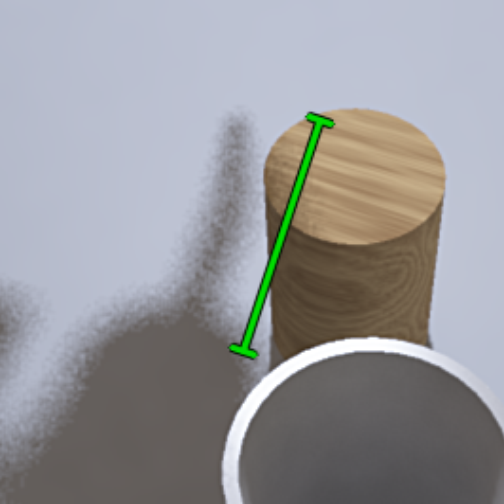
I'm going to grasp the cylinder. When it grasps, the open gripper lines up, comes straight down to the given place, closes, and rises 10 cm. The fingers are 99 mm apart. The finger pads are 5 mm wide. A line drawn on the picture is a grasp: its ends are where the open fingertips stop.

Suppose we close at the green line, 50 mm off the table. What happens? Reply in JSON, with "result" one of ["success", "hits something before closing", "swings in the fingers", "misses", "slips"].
{"result": "slips"}
